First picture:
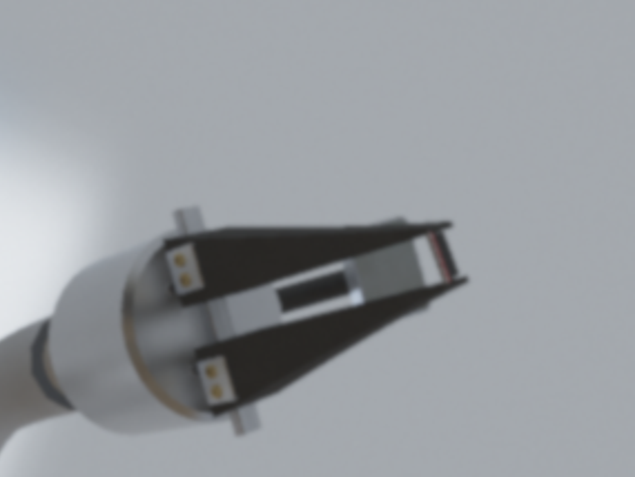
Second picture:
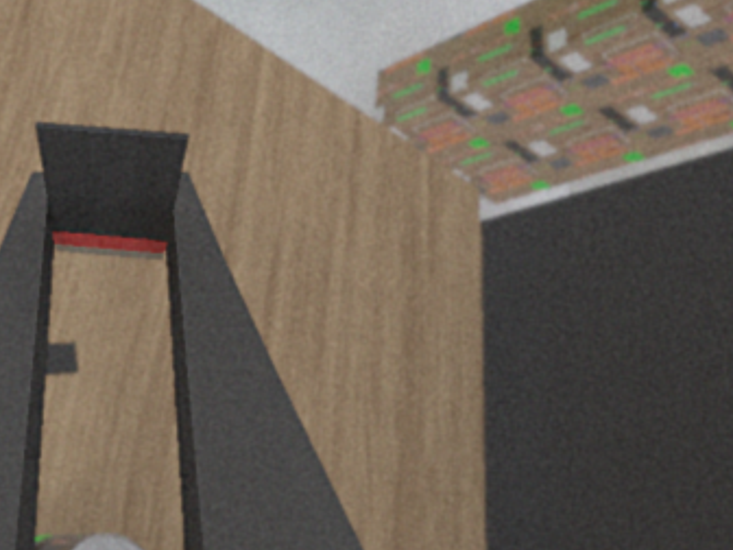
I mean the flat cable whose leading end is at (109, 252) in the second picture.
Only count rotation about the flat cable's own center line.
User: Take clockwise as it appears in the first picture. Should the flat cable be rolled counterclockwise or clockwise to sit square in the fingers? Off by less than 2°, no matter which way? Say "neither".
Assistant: clockwise
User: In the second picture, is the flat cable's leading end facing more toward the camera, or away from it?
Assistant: away
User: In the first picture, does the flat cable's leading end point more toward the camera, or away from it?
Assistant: toward
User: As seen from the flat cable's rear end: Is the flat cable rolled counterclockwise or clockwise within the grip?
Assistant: clockwise
